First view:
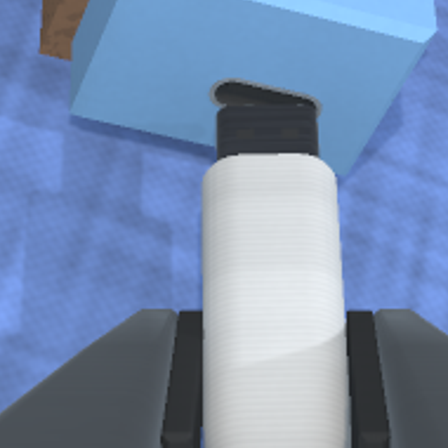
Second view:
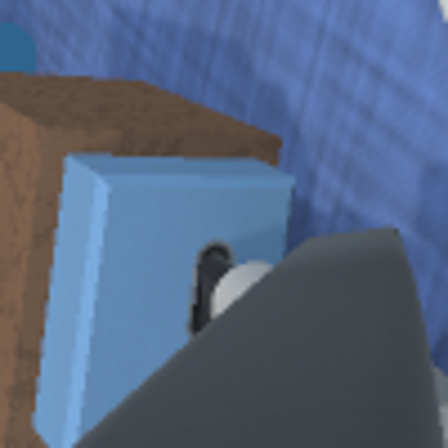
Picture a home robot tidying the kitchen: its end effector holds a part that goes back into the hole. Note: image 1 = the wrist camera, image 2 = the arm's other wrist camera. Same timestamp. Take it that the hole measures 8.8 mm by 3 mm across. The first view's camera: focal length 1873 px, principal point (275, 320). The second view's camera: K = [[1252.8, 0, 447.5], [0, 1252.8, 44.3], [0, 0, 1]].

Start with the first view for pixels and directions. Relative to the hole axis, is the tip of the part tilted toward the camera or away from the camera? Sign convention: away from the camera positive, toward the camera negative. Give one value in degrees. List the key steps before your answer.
Tip at (266, 113)
30 mm back along its center line: (277, 422)
If it were straight, that would be at (277, 422)
The difference has a component of 0.0 px toward the camera
At about 7.39 px/mm, that's 0.0 / 7.39 = 0.0 mm
Its tail end leans asin(0.0 / 30) = 0° that way
Answer: 0
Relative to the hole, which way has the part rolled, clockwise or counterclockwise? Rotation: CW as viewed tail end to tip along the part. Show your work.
Across its tip, its midline runs from (216, 114) to (316, 112)
Matched to the hole, that would run from (219, 102) to (312, 124)
So it's rolled about 21° counterclockwise
Answer: counterclockwise
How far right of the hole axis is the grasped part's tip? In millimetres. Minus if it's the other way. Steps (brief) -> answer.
Tip at (266, 113), hole at (265, 101)
Gap along the axis ≈ 1.3 mm
Pushed straight in, it lands at (266, 101)
Its miss has a component of 0.3 px right
Scale that way ≈ 12.15 px/mm
Offset = 0.3 / 12.15 = 0.0 mm
Answer: 0.0
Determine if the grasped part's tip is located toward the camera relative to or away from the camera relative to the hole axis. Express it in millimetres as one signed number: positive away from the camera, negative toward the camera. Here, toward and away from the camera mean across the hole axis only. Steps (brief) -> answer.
The first view: tip at (266, 113), hole at (265, 101)
The second view: tip at (216, 296), hole at (210, 292)
Let g be the gap along the axis, d the offset away from the first view's camera, and s the offset to the right in the first view
s ≈ 0.0 mm
In the first view it looks 1.0 mm out along the axis: 0.74 g + 0.67 d = 1.0
In the second view it looks 0.0 mm across the axis (down is positive): -0.81 d - 0.58 s = 0.0
Solving: g = 1.4 mm, d = 0.0 mm
Answer: 0.0
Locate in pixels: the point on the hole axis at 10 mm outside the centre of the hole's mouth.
(269, 195)
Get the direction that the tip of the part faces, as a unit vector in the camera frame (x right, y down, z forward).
[-0.03, -0.81, 0.58]
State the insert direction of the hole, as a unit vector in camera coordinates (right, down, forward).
[-0.03, -0.81, 0.58]
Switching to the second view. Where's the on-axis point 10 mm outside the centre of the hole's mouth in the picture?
(260, 327)
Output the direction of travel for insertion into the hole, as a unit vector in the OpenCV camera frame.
[-0.56, -0.13, 0.82]
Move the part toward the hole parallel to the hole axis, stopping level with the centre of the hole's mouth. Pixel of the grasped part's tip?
(210, 292)
